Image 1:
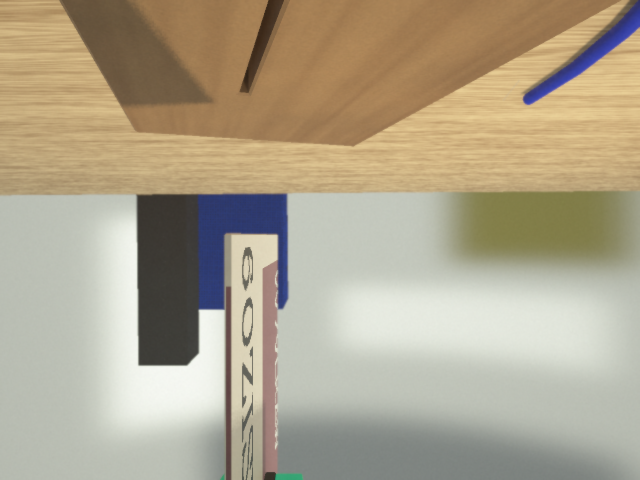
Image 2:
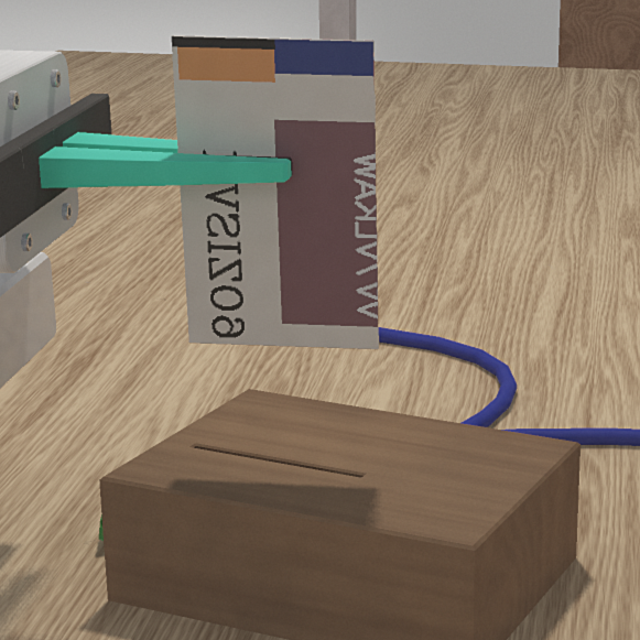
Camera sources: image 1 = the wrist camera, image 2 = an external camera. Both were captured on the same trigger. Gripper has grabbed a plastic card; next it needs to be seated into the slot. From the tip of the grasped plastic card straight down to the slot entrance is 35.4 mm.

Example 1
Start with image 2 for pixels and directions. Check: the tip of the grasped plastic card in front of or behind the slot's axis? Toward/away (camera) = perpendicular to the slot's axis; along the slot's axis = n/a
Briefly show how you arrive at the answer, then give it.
Image 2: tip at (283,346), slot at (276,460)
Image 1: tip at (260,234), slot at (261,44)
Let g be the gap along the axis, d the offset away from image 2's camera, and s the offset to the right in image 2
s ≈ 3.0 mm
In image 2 it looks 32.2 mm out along the axis: 0.93 g + 0.37 d = 32.2
In image 1 it looks -0.6 mm across the axis (right is positive): 0.94 d + 0.34 s = -0.6
Solving: g = 35.3 mm, d = -1.7 mm
Answer: In front
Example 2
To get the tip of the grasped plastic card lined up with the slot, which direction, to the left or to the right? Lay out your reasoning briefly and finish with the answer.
Tip at (283,346), slot at (276,460)
Gap along the axis ≈ 35.4 mm
Pushed straight in, it lands at (287,461)
Its miss has a component of 10.4 px to the right
Scale that way ≈ 3.48 px/mm
Offset = 10.4 / 3.48 = 3.0 mm
Answer: Left
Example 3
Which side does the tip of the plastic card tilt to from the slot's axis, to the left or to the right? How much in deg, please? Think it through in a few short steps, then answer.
Tip at (283,346)
50 mm back along its center line: (277,171)
If it were straight, that would be at (279,171)
The difference has a component of 1.7 px to the left
At about 3.71 px/mm, that's 1.7 / 3.71 = 0.5 mm
Its rear end leans asin(0.5 / 50) = 1° that way, so its tip points to the right
Answer: 1° right
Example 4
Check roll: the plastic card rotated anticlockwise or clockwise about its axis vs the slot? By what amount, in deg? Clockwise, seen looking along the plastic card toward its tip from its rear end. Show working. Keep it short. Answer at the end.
Across its tip, its midline runs from (194,342) to (373,349)
Matched to the slot, that would run from (205,334) to (365,357)
So it's rolled about 18° anticlockwise
Answer: 18° anticlockwise
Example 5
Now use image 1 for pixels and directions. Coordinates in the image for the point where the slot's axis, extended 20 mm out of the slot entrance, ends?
(262,152)
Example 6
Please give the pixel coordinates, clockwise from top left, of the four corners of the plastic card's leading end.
(227,233), (233,233), (276,234), (273,234)
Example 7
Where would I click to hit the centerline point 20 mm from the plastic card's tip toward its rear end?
(260,336)
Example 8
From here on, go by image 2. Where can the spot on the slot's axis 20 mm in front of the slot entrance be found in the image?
(274,395)
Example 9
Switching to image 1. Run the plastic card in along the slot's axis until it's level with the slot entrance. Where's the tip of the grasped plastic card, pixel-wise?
(258,53)
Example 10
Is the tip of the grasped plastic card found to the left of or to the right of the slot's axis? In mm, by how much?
0.6 mm left
